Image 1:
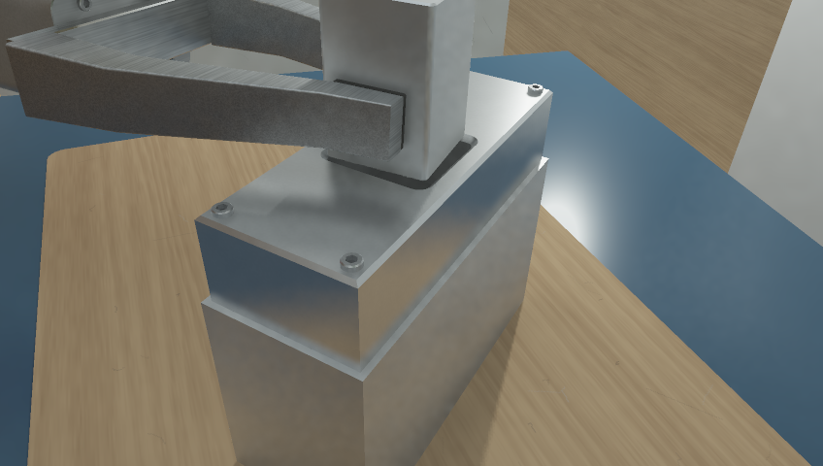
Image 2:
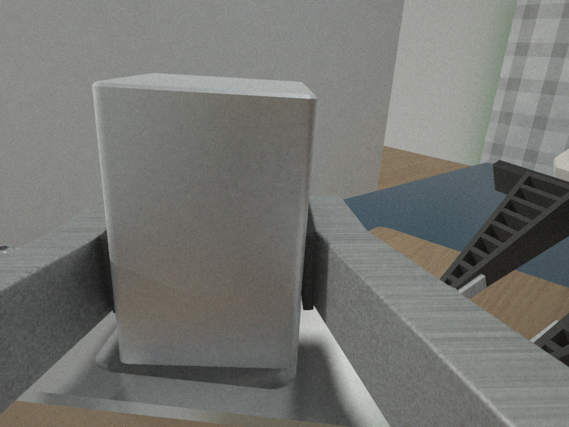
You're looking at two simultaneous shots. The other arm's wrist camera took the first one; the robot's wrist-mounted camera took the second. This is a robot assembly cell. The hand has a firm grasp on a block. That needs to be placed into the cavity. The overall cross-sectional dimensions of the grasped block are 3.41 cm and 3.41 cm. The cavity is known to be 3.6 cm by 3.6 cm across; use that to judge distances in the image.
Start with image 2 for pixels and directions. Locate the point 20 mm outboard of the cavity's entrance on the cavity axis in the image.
(213, 240)
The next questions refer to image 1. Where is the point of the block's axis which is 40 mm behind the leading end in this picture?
(400, 21)
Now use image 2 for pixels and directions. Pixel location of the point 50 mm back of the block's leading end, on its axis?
(219, 91)
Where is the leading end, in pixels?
(218, 316)
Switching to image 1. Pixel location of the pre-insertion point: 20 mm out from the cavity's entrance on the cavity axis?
(402, 89)
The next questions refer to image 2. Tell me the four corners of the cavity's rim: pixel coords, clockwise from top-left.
(165, 273), (295, 285), (284, 382), (101, 363)
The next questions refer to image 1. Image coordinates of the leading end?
(398, 145)
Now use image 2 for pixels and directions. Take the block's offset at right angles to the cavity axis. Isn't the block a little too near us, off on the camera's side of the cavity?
Yes
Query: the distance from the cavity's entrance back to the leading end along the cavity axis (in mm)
1.0 mm
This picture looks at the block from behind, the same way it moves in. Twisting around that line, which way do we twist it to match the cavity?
Clockwise.
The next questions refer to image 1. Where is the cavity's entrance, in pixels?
(401, 147)
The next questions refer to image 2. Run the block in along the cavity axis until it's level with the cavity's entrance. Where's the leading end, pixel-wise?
(218, 320)
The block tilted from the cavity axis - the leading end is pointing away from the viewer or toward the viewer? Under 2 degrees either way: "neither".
neither
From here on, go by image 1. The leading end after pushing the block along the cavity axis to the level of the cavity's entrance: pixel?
(398, 148)
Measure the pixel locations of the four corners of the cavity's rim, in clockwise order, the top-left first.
(323, 155), (383, 113), (474, 139), (422, 188)
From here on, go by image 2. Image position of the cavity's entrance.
(214, 318)
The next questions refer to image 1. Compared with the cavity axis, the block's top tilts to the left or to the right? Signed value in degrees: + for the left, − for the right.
0.0
